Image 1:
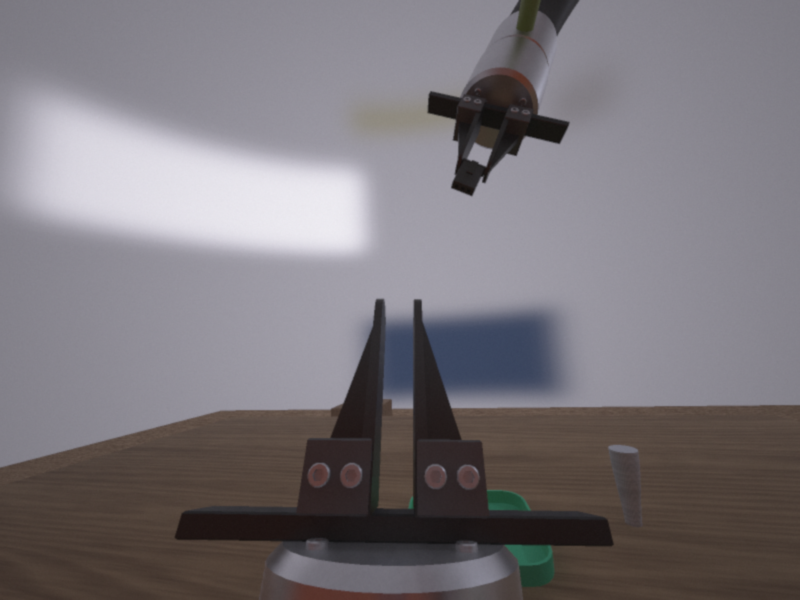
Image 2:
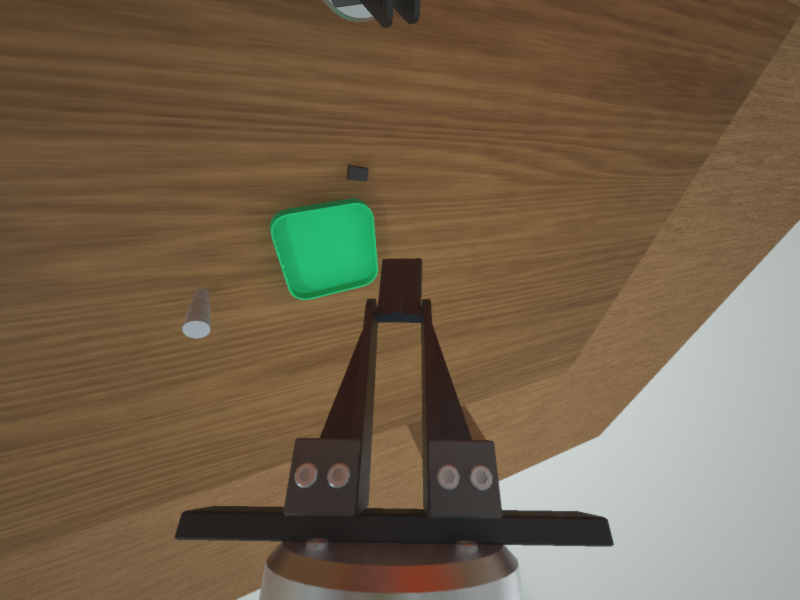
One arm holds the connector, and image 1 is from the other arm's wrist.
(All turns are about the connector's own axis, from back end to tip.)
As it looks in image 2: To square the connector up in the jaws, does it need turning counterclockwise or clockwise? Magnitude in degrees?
clockwise, 6°
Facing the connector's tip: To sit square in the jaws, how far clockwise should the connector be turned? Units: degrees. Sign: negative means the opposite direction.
-6
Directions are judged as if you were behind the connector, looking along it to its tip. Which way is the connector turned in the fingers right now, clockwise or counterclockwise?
counterclockwise
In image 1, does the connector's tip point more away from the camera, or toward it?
toward
